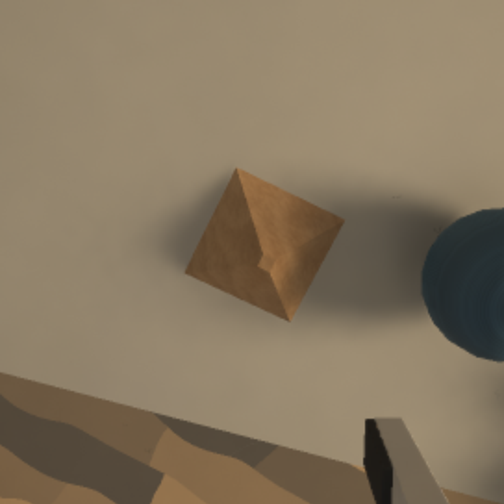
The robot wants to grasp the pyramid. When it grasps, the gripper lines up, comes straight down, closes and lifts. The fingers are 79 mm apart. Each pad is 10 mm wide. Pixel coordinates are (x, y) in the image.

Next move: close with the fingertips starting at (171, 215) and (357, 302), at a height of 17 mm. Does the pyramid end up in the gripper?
No
